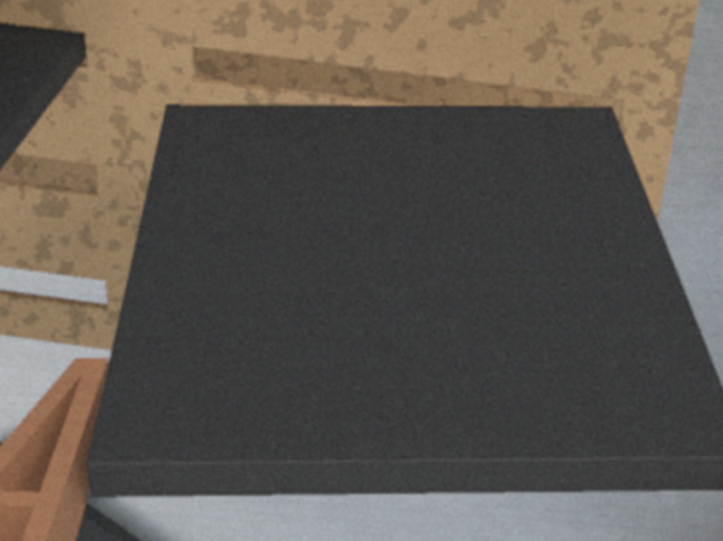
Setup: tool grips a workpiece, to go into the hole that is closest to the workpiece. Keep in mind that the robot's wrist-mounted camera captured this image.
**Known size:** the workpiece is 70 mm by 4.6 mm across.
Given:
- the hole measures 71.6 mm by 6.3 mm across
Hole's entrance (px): [403, 91]
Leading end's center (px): [390, 118]
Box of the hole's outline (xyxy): [191, 47, 622, 135]
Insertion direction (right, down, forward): [0.14, -0.62, 0.77]
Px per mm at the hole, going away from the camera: 5.5
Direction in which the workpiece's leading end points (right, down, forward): [-0.06, -0.58, 0.81]
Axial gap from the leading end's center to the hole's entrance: 13.3 mm
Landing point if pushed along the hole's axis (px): [403, 81]
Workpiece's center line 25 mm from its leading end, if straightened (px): [363, 196]
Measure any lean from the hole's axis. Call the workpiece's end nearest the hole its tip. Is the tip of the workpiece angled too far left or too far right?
Too far left
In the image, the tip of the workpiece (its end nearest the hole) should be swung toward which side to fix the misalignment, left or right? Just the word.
right
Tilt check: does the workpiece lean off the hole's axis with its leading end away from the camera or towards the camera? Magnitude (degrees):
6.7° away
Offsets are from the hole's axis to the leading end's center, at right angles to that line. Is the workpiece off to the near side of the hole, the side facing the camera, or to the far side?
near
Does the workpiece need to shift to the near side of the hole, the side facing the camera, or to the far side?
far
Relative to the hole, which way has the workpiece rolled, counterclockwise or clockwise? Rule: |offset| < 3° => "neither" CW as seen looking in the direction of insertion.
neither
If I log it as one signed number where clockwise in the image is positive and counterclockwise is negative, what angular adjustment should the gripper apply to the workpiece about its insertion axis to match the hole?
2.3°
